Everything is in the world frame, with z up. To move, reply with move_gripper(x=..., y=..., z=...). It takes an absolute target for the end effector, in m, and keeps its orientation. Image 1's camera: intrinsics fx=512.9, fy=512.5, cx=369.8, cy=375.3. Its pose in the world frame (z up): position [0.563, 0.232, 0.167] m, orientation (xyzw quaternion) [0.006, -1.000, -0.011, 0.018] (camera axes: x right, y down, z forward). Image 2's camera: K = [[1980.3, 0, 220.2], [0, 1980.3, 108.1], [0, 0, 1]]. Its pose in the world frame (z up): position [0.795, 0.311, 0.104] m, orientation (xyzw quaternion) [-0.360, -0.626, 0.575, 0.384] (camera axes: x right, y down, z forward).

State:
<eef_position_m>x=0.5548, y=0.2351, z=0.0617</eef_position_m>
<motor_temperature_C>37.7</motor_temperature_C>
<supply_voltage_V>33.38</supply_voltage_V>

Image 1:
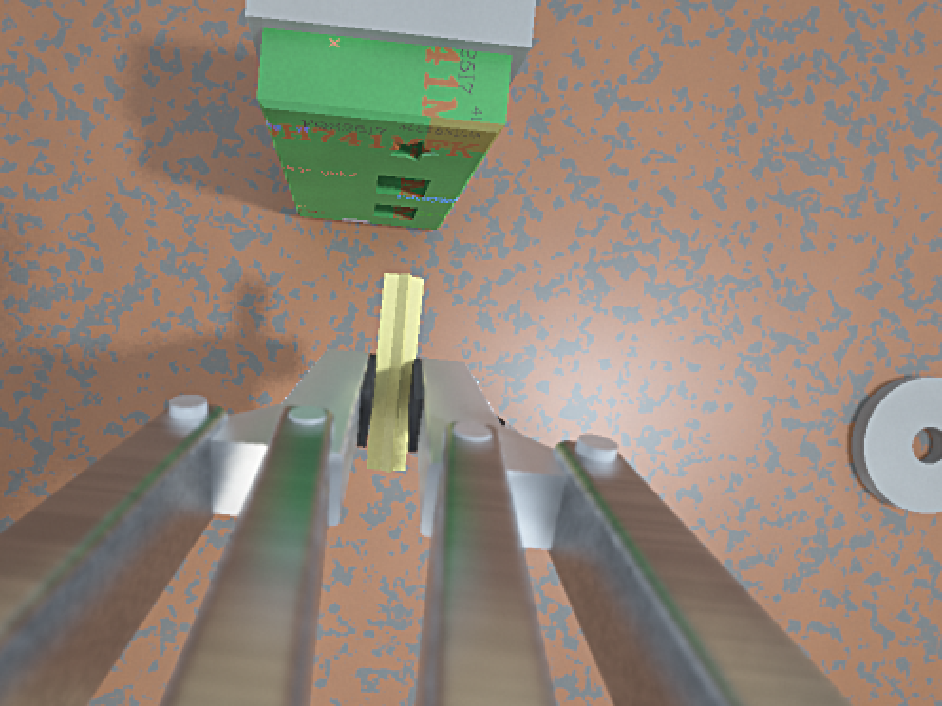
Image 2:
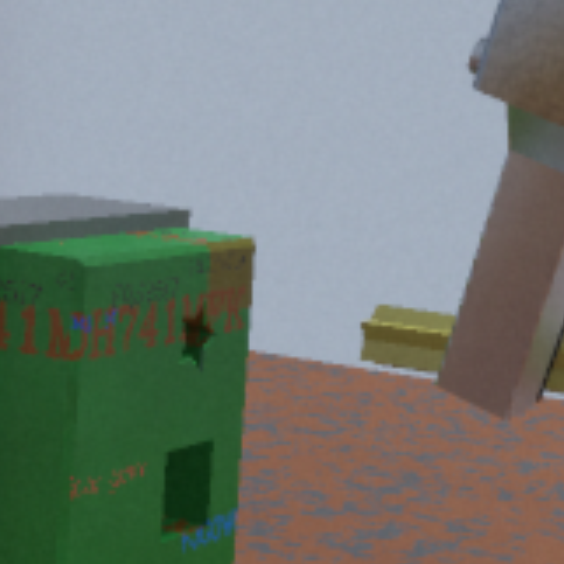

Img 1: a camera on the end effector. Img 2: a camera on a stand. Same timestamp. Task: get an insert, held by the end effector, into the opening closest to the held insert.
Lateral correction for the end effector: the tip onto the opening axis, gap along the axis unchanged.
move_gripper(x=0.5547, y=0.2351, z=0.0577)

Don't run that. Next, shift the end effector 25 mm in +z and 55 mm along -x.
move_gripper(x=0.4998, y=0.2351, z=0.0867)
